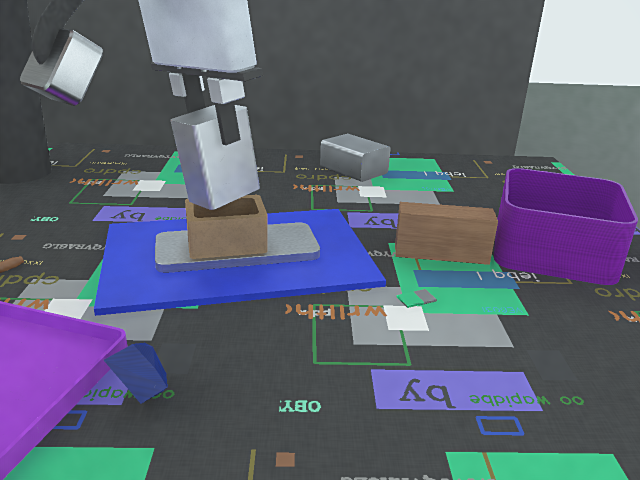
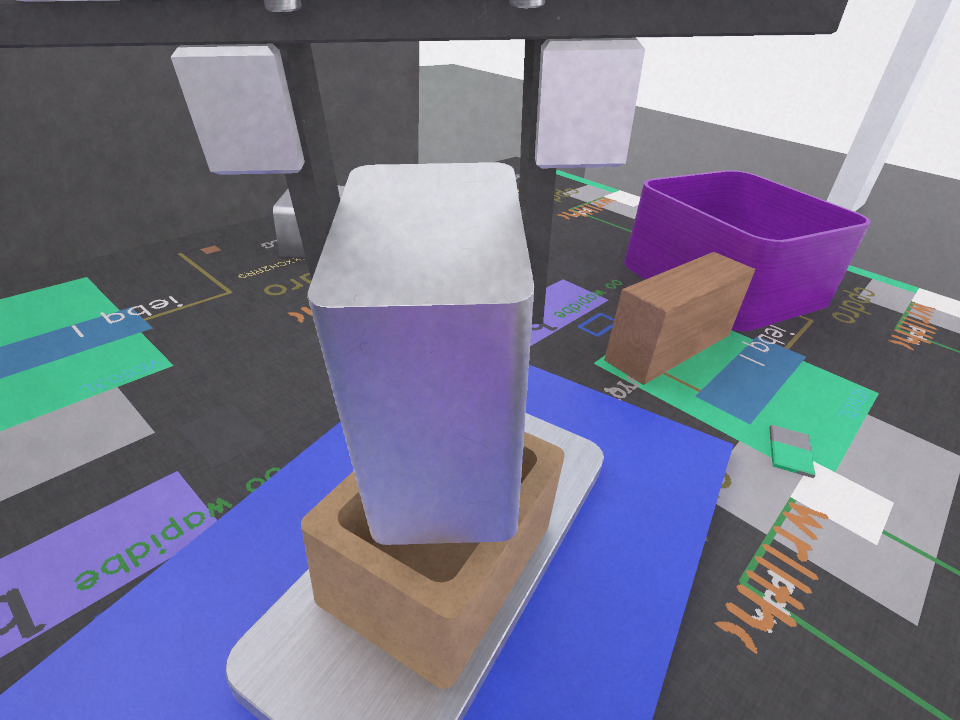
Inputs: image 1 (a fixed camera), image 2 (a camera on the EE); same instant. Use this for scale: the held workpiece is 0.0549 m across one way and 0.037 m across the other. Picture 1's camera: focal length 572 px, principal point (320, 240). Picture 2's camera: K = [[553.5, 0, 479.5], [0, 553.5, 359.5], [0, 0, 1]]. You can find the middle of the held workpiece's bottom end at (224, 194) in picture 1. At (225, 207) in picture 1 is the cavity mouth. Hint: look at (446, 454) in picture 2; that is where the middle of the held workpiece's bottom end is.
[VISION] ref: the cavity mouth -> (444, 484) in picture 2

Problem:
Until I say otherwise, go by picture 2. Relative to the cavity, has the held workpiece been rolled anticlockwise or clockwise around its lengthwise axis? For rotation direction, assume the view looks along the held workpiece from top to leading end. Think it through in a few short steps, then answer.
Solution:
Across its leading end, its midline runs from (380, 455) to (511, 452)
Matched to the cavity, that would run from (393, 429) to (503, 481)
So it's rolled about 32° anticlockwise
Answer: Anticlockwise

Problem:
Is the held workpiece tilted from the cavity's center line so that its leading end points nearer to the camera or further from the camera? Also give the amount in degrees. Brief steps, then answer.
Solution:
Leading end at (446, 454)
50 mm back along its center line: (434, 312)
If it were straight, that would be at (454, 298)
The difference has a component of 12.6 px nearer to the camera
At about 2.24 px/mm, that's 12.6 / 2.24 = 5.6 mm
Its top leans asin(5.6 / 50) = 6° that way, so its leading end points further from the camera
Answer: 6° further

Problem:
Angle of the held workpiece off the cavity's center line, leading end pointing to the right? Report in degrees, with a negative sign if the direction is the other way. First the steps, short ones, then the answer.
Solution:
Leading end at (446, 454)
50 mm back along its center line: (434, 312)
If it were straight, that would be at (454, 298)
The difference has a component of 18.7 px to the left
At about 4.45 px/mm, that's 18.7 / 4.45 = 4.2 mm
Its top leans asin(4.2 / 50) = 5° that way, so its leading end points to the right
Answer: 5

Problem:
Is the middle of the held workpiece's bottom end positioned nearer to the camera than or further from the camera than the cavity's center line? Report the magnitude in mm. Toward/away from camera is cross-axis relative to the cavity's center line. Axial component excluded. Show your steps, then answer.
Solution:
Picture 2: leading end at (446, 454), cavity at (444, 484)
Picture 1: leading end at (224, 194), cavity at (225, 207)
Let g be the gap along the axis, d the offset away from picture 2's camera, and s the offset to the right in picture 2
s ≈ 0.0 mm
In picture 2 it looks 8.4 mm out along the axis: 0.66 g + 0.75 d = 8.4
In picture 1 it looks 0.0 mm across the axis (right is positive): 0.81 d + 0.58 s = 0.0
Solving: g = 12.7 mm, d = 0.0 mm
Answer: 0.0 mm
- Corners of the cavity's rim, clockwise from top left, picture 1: (192, 201), (253, 197), (259, 214), (194, 218)
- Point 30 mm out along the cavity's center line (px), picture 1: (224, 175)
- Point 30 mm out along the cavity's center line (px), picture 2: (448, 406)
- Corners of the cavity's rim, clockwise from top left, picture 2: (329, 519), (443, 409), (542, 454), (446, 589)
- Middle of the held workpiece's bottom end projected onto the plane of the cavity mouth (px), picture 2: (444, 484)
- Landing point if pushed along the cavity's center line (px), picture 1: (225, 207)
